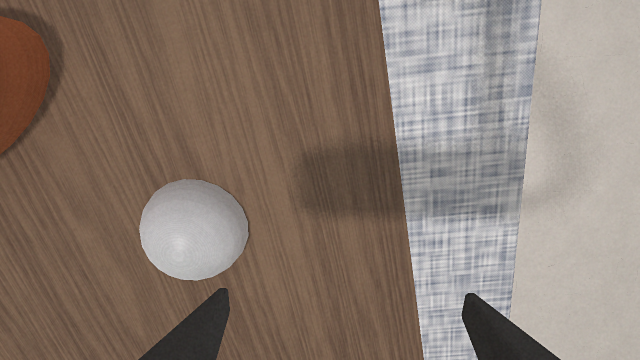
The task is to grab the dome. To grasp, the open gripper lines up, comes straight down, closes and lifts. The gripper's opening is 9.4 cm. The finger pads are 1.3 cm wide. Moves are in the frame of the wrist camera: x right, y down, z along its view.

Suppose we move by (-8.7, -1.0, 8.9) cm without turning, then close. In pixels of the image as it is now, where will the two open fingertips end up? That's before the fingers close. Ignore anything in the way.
(126, 239) and (272, 242)

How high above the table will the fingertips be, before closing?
1.2 cm

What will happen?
It's held firmly, and lifts cleanly.

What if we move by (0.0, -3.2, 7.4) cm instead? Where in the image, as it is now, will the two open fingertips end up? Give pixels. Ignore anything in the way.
(259, 206) and (415, 209)

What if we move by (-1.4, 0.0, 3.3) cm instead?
(217, 277) and (408, 281)

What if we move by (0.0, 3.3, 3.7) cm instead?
(247, 341) and (434, 345)
